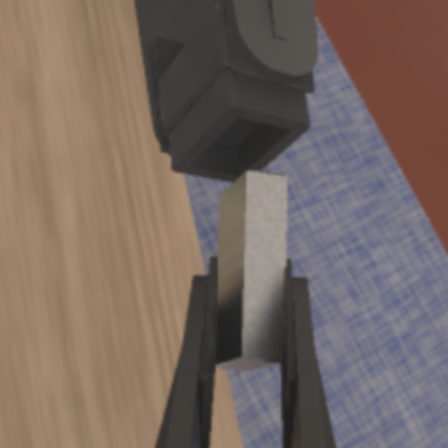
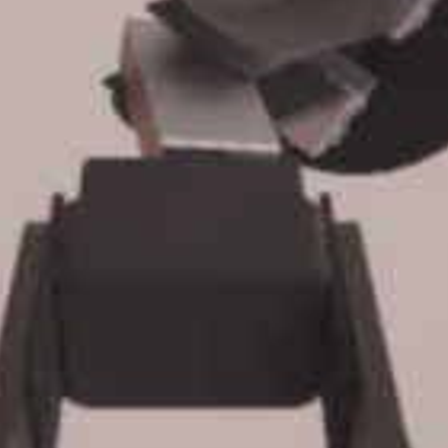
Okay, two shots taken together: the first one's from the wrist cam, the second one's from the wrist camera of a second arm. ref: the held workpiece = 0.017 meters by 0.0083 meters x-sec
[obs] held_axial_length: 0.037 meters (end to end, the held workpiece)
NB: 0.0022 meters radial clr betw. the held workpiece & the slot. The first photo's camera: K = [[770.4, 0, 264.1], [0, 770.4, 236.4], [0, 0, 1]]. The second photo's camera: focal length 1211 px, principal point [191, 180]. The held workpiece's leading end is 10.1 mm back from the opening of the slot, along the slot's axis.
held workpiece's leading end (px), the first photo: [251, 184]
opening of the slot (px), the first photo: [239, 149]
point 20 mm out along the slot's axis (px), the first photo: [248, 235]
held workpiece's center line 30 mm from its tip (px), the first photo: [248, 331]
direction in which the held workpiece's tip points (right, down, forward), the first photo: [0.02, -0.96, 0.27]
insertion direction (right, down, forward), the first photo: [-0.11, -0.91, 0.39]
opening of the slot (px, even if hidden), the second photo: [191, 216]
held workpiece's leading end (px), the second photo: [216, 169]
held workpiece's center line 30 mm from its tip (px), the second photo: [179, 63]
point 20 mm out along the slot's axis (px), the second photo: [191, 128]
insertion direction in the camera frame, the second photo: [0.00, 0.61, -0.79]
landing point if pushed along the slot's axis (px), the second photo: [217, 216]
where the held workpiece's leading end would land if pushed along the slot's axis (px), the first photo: [247, 141]

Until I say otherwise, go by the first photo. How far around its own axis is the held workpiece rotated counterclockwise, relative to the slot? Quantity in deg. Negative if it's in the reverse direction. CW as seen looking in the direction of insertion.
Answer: 10.6

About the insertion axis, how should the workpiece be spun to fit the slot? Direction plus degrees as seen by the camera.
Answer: CW 10.6°

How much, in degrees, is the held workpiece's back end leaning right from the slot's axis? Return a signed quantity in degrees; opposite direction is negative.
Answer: -7.4

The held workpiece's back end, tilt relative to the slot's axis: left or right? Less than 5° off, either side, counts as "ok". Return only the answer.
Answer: left

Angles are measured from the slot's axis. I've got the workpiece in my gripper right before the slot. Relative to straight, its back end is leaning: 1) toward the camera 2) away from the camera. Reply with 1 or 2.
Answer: 2

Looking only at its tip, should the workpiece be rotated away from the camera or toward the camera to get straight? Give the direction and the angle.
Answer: Away from the camera, 7.2°

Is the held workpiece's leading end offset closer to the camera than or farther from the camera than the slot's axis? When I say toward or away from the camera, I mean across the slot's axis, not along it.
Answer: closer

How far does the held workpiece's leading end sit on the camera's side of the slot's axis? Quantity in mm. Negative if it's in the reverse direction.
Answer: 2.8

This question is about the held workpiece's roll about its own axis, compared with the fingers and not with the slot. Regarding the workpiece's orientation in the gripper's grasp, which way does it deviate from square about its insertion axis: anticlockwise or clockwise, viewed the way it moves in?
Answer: Clockwise

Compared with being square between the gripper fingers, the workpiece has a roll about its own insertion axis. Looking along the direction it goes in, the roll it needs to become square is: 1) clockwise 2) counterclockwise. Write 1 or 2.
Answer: 2

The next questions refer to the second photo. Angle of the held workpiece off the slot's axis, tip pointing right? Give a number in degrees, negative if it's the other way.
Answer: 10.1

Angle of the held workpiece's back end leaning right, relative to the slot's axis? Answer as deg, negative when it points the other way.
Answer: -10.1
